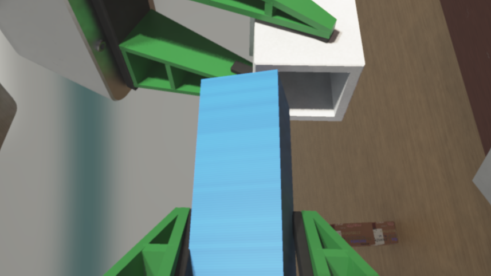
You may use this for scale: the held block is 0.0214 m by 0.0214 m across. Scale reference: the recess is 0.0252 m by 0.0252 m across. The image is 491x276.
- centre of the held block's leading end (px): (247,94)
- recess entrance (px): (302,95)
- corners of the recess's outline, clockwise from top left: (265,71), (350,72), (334,116), (262,115)
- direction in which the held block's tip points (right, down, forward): [0.02, -0.89, 0.46]
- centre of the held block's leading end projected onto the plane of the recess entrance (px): (248,73)
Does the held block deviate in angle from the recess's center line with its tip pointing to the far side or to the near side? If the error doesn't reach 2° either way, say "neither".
near side
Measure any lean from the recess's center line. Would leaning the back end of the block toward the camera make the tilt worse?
No
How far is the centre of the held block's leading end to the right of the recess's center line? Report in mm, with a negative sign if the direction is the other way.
-17
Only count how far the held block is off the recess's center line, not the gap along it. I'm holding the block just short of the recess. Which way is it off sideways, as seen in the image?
Left.
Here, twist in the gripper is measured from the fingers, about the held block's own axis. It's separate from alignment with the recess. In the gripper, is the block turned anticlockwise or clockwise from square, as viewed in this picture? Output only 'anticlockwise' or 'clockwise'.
anticlockwise
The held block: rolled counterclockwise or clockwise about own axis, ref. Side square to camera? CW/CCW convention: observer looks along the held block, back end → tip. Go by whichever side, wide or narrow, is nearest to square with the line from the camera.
counterclockwise
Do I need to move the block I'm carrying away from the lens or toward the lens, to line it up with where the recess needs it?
I need to move it away from the lens.
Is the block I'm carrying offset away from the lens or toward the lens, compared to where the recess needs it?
It's offset toward the lens.
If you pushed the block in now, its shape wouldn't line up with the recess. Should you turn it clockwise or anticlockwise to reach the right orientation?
Turn it clockwise.
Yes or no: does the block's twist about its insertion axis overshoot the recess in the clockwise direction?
No
